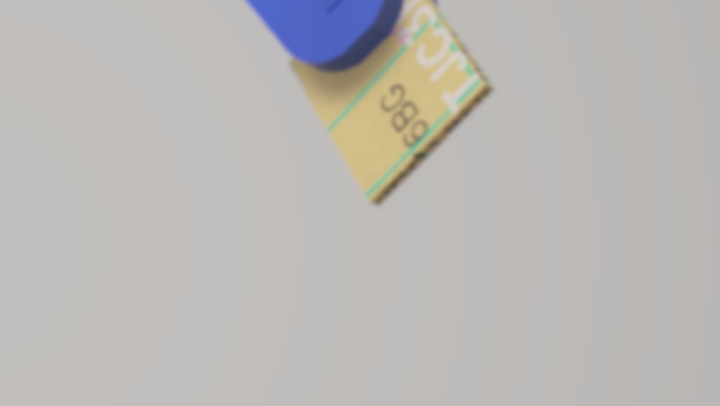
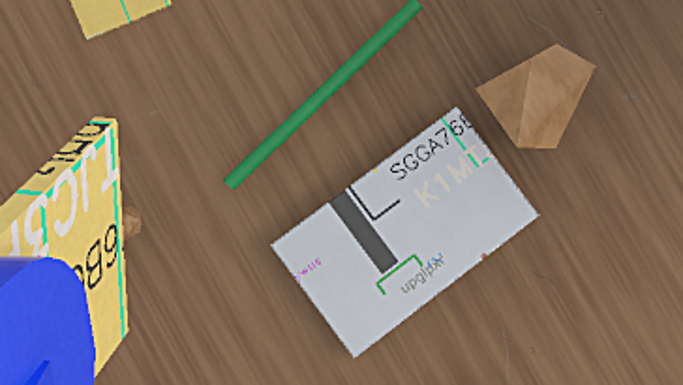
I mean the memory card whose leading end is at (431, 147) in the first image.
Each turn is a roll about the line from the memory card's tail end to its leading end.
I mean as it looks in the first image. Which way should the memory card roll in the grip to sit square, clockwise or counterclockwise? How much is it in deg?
5.0 deg clockwise
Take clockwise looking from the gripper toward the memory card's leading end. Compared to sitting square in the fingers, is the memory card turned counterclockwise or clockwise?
Clockwise
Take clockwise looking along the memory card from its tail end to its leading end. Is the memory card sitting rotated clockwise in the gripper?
Yes
